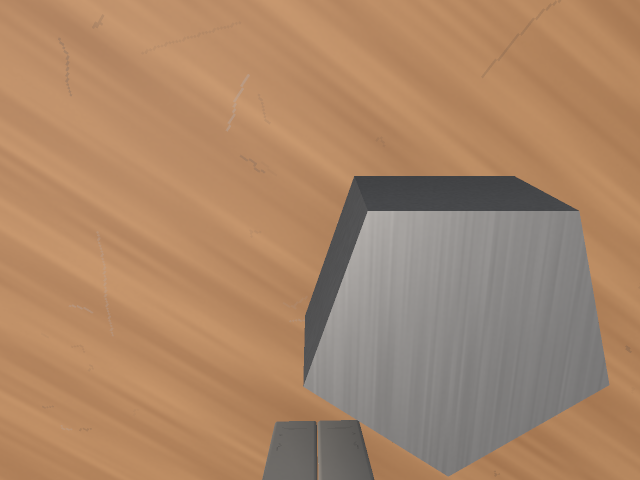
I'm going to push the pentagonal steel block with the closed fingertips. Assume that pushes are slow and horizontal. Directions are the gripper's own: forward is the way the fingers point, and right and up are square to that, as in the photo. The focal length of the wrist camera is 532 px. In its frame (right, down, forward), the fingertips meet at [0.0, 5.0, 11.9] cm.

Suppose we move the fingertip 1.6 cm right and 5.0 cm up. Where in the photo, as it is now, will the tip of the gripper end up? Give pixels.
[394, 252]

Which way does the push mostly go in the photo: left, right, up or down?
up

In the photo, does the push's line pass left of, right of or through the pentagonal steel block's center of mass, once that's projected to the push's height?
Left of it

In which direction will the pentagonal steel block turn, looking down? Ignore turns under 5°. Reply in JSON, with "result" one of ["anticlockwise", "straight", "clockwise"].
{"result": "clockwise"}

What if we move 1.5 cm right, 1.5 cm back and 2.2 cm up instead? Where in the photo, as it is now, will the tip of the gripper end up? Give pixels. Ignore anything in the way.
[400, 423]
